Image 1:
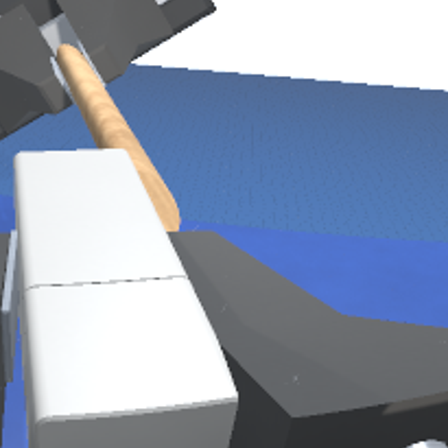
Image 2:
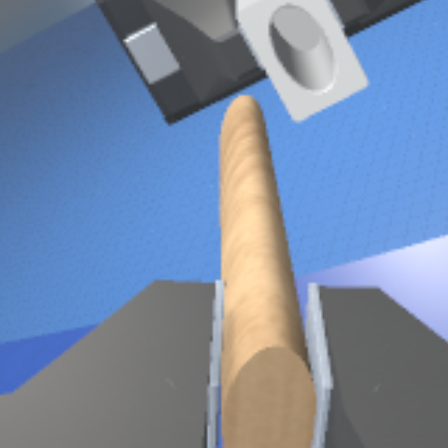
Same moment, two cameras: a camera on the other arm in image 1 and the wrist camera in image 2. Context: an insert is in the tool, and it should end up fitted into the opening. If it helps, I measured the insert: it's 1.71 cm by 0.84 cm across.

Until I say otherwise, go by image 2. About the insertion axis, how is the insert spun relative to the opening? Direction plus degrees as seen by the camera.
CW 32.1°
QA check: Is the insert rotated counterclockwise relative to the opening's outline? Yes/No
No
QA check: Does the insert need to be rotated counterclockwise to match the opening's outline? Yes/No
Yes
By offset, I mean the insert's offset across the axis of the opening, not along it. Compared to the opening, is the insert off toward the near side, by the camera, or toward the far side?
Toward the far side, 11.4 mm.
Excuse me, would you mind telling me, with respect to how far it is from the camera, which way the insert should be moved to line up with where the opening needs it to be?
Nearer the camera
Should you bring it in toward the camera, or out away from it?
In toward the camera
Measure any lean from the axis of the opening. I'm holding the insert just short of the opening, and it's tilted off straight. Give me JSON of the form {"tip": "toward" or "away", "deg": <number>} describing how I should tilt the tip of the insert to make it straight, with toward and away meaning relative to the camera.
{"tip": "toward", "deg": 2.5}
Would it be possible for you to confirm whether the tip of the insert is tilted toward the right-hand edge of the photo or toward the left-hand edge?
It is tilted toward the left-hand edge.
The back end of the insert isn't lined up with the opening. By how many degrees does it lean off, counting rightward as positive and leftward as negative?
+2.0°
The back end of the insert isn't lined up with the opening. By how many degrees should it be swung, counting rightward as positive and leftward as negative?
-2.0°
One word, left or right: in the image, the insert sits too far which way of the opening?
left
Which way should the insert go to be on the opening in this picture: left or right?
right
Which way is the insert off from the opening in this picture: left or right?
left
